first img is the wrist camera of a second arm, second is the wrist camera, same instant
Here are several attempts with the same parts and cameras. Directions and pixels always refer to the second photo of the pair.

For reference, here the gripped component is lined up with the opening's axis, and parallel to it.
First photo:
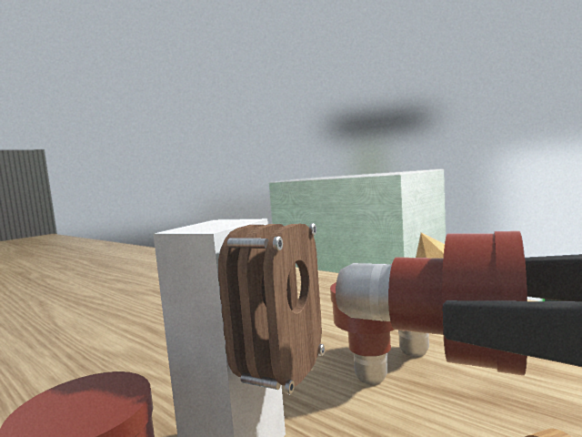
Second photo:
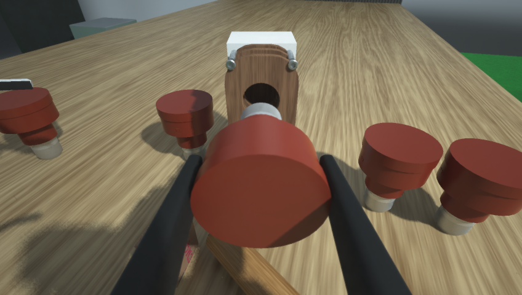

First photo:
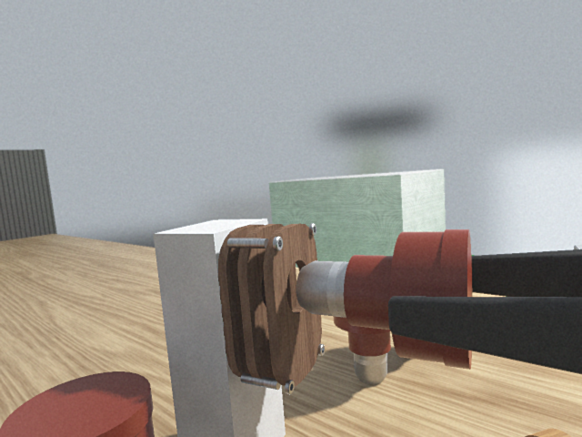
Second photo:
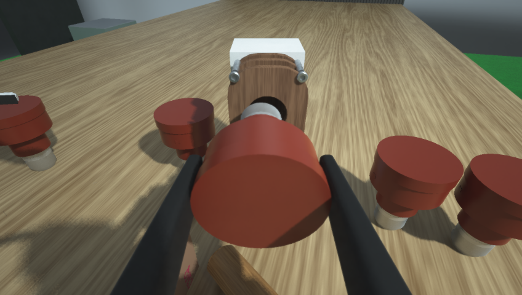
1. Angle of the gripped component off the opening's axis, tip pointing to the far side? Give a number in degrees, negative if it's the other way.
0

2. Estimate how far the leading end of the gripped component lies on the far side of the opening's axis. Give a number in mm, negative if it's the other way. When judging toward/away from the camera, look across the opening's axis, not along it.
-1.6
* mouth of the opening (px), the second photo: [266, 115]
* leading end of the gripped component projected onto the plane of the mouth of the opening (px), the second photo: [261, 113]
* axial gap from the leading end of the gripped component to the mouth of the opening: 5.5 mm

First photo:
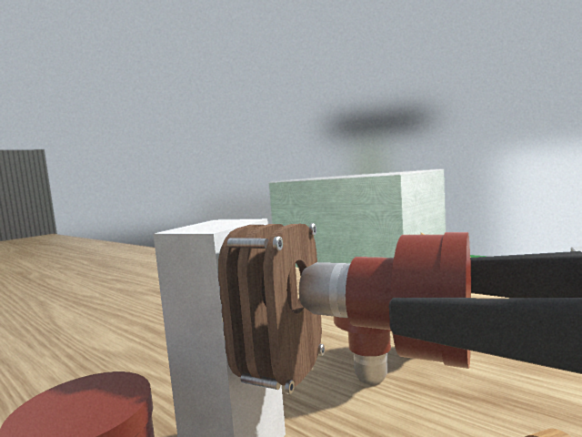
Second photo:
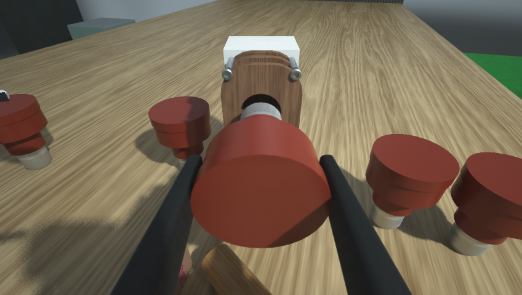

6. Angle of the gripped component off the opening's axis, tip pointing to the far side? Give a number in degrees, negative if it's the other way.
0

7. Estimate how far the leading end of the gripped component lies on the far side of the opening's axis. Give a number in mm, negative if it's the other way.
0.2
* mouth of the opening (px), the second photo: [260, 113]
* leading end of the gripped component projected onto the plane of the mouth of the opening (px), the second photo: [260, 113]
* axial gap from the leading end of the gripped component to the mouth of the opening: 4.9 mm

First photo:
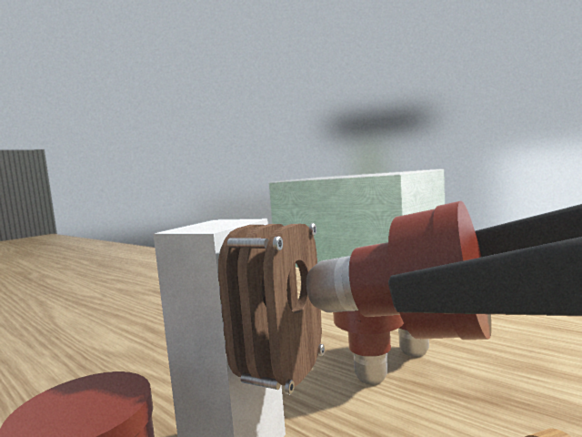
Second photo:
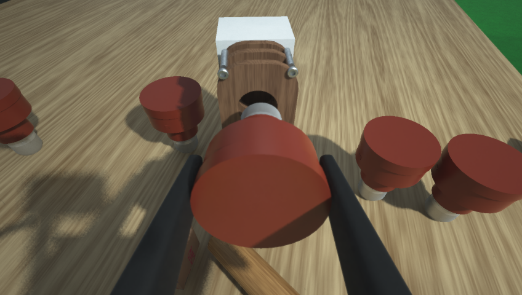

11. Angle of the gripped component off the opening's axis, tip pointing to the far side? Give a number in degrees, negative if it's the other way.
11

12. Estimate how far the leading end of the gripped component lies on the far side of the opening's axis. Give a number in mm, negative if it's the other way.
0.7
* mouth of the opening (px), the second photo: [257, 107]
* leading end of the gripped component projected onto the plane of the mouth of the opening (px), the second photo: [260, 108]
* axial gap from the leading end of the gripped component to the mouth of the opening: 9.4 mm

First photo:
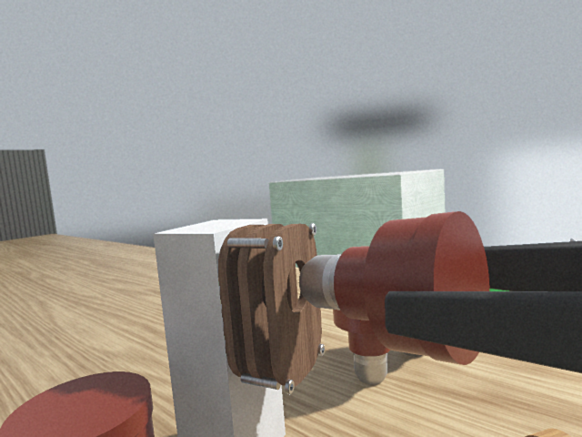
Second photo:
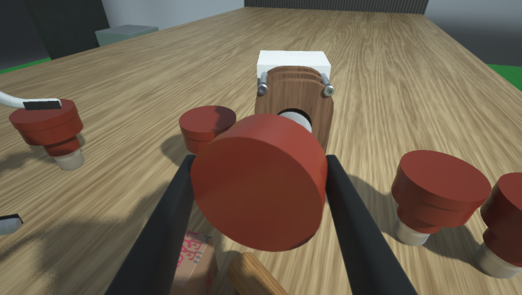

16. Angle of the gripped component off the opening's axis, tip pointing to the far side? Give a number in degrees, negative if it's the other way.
8

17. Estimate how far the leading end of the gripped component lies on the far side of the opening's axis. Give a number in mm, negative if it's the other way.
-3.2
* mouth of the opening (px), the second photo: [291, 126]
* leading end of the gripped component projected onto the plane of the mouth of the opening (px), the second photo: [292, 122]
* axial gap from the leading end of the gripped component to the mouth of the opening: 8.0 mm
